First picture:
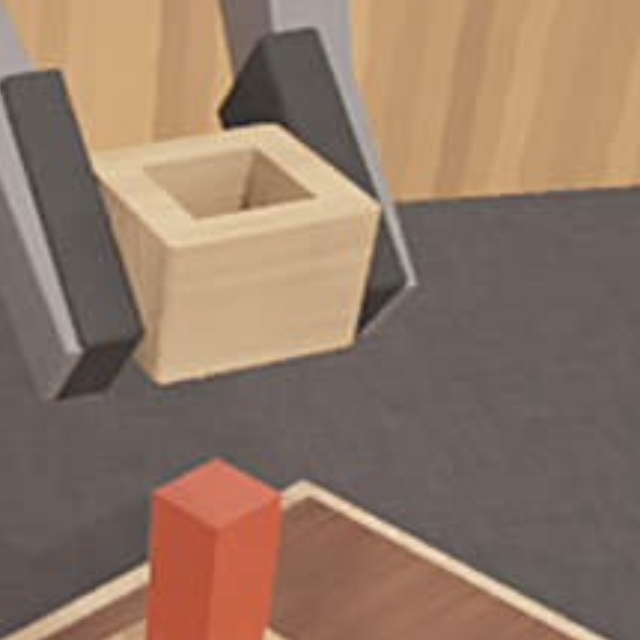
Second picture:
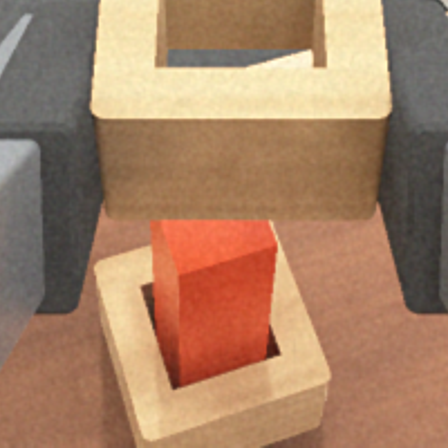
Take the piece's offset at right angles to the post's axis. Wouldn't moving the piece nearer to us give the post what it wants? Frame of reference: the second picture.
No
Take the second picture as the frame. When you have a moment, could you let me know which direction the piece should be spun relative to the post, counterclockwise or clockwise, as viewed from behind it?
Counterclockwise
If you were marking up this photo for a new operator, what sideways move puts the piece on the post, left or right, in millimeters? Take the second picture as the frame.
Left, 3 mm
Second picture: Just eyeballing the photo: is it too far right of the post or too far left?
It's too far right.
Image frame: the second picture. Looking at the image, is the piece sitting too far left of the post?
No
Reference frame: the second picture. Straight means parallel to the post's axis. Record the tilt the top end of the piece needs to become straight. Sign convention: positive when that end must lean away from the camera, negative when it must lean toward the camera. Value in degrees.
-3°
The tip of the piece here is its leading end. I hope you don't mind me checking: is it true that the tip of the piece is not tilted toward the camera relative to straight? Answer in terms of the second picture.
No
